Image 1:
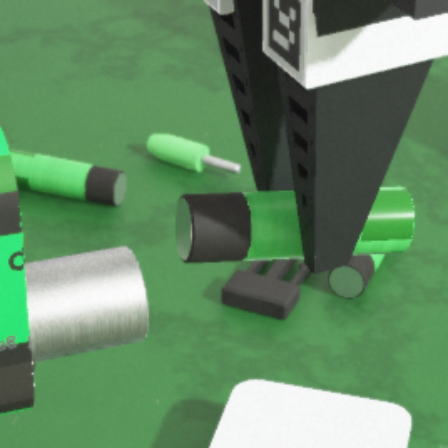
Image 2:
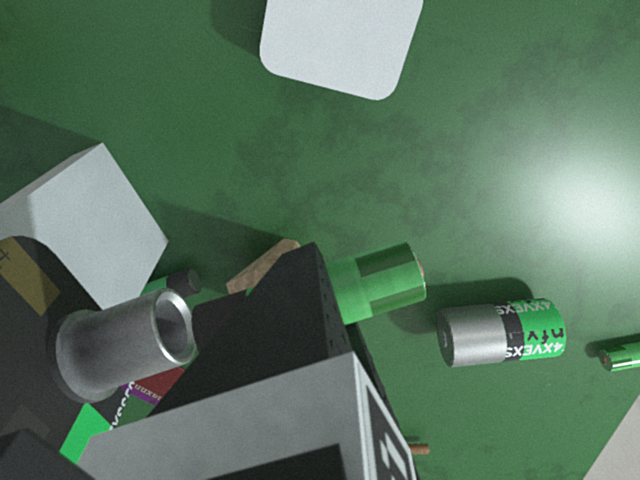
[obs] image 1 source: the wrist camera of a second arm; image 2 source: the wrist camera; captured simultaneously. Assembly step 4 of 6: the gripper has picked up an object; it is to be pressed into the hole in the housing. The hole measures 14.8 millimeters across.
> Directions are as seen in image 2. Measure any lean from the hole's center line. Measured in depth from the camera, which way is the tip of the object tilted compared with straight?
Toward the camera

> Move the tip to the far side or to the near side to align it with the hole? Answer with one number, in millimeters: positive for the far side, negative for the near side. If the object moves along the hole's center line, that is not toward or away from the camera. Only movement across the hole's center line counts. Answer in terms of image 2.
11

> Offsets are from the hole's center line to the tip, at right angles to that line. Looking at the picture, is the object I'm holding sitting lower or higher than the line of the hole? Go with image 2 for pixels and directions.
lower

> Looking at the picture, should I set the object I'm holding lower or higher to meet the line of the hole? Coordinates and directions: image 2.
higher

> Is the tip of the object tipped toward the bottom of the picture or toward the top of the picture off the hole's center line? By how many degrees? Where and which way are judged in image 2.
2° up

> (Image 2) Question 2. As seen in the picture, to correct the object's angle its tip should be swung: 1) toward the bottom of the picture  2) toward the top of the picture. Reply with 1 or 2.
1

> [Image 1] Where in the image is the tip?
(183,229)

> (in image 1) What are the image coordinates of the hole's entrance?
(134,293)

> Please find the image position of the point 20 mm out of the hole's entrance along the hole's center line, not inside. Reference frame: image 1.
(221,277)

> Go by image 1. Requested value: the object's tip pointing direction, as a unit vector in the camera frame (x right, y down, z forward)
[-0.97, 0.09, -0.24]

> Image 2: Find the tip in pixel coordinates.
(203,335)

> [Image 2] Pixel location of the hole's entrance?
(176,324)

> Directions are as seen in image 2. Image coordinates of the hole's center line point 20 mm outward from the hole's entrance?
(246,300)

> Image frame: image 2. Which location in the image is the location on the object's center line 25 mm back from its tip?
(308,302)

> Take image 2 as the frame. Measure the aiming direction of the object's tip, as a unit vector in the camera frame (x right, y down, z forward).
[-0.95, 0.30, 0.01]

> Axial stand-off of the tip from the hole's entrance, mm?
12 mm

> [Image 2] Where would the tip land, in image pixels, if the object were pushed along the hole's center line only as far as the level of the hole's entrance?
(157,351)

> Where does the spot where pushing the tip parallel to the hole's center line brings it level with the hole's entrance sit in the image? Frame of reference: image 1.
(129,238)
